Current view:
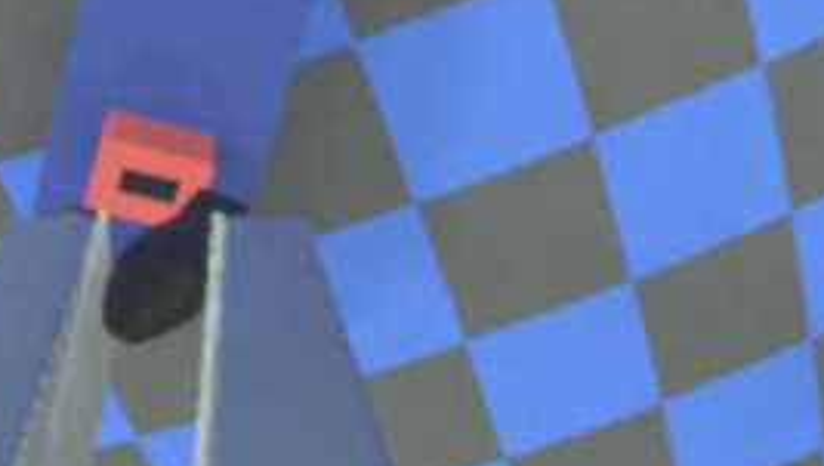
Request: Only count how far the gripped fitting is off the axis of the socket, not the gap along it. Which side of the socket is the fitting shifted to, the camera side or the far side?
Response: The camera side, 3 mm.
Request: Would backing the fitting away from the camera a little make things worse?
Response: No
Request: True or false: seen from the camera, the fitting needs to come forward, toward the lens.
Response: False
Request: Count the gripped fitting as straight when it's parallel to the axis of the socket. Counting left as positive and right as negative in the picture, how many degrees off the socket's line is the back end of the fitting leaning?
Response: 15°
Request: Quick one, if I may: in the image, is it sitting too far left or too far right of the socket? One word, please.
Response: right
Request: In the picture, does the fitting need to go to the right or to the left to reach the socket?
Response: It needs to go to the left.
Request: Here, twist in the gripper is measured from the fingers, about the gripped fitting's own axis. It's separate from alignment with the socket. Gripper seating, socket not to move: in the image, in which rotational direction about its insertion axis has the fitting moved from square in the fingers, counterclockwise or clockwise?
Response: Clockwise
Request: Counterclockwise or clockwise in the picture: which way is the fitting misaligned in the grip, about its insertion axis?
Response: clockwise
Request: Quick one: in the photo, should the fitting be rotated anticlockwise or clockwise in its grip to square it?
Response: It should be rotated anticlockwise in its grip.
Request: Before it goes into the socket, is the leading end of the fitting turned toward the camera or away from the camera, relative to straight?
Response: away
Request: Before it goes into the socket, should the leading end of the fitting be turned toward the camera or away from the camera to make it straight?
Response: toward
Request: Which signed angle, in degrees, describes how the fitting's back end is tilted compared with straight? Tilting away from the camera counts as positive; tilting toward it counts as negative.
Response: -7°
